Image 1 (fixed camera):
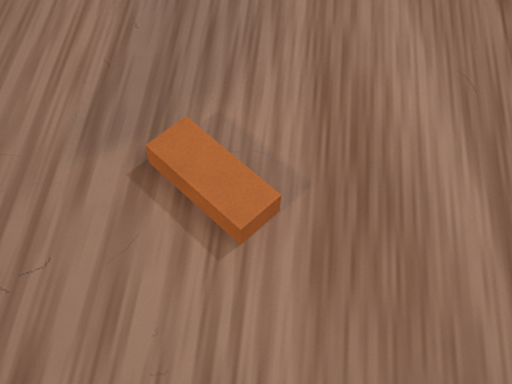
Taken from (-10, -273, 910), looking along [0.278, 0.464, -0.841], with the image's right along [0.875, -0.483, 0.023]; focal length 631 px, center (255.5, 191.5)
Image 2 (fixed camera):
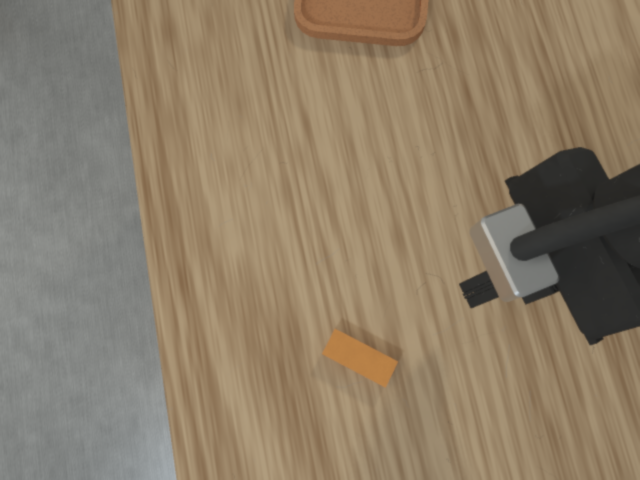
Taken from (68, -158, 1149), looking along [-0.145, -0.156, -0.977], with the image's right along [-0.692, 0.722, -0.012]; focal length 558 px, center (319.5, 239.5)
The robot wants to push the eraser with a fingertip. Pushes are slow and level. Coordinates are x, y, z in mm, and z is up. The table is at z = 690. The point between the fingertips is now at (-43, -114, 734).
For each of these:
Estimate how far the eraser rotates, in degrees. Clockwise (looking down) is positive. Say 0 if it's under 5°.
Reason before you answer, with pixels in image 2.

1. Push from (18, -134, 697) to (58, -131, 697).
Center of mass: (359, 357)
Path: (392, 335) to (361, 376)
Looking along the push, its line passes 10 mm left of the center of mass.
Pushing on the left turns it clockwise.
Answer: 52
